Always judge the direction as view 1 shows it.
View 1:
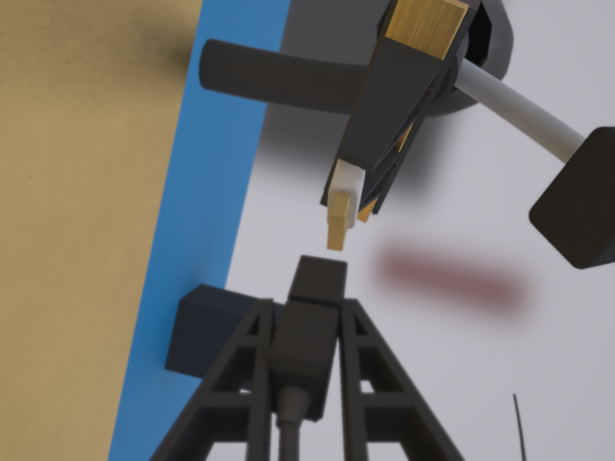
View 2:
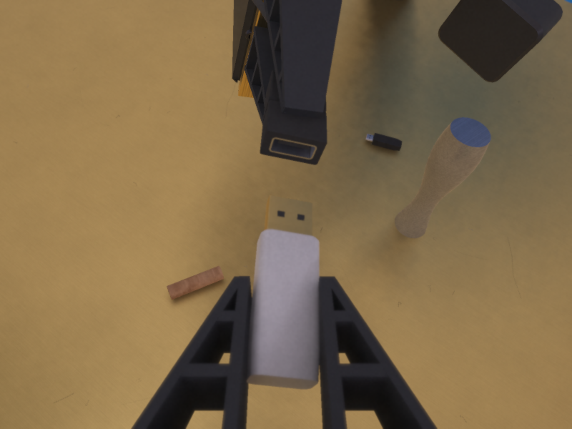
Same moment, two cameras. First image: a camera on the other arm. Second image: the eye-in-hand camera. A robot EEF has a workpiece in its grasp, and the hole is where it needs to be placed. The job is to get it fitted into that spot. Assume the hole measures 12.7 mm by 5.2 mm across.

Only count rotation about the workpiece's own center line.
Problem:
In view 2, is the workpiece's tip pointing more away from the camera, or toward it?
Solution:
away
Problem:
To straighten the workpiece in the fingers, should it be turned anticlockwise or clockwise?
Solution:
clockwise
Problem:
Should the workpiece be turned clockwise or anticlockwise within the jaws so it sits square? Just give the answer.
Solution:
clockwise
